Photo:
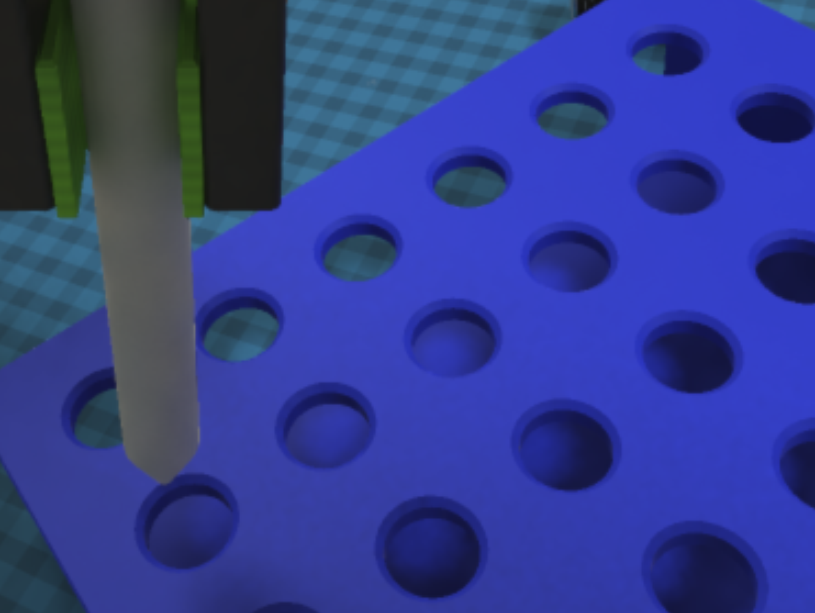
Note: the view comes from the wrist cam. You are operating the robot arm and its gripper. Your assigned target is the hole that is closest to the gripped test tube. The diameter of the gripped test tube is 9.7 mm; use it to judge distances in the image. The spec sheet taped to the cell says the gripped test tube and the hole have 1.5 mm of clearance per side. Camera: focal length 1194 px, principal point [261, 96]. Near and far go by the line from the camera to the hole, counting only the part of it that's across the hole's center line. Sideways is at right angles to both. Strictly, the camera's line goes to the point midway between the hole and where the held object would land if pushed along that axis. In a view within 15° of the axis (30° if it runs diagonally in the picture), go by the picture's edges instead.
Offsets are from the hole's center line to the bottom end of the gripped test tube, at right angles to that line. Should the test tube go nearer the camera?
No
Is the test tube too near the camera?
Yes
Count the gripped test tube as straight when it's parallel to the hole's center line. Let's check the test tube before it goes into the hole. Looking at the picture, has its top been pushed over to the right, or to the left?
Right
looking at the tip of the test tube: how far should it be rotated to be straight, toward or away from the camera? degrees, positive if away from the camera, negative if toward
-4°
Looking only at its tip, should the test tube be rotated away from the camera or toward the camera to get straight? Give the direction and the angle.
Toward the camera, 4°
